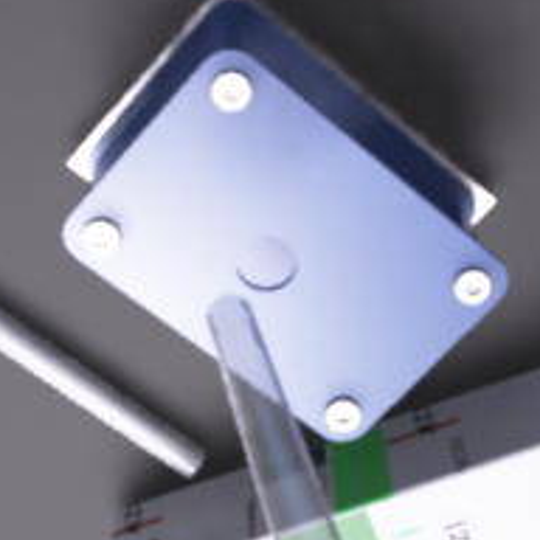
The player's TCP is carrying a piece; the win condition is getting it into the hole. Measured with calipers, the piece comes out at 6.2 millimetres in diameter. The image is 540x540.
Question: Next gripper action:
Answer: Tilt the piece's back end 8.8° left and 4.0° away from the camera, pivoting on its leading end. Shift the piece 5 mm right and 5 mm away from the camera. Then push it straight in.
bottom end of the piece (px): (229, 315)
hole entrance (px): (266, 264)
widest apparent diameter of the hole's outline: 61 px
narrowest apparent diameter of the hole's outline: 55 px
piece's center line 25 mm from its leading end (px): (258, 401)
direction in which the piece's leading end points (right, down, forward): [-0.22, -0.34, 0.92]
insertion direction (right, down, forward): [-0.07, -0.40, 0.91]
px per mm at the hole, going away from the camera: 5.9
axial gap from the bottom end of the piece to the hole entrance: 27 mm
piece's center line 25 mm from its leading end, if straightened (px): (225, 415)
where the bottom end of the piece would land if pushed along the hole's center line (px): (232, 232)
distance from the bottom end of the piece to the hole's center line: 8 mm
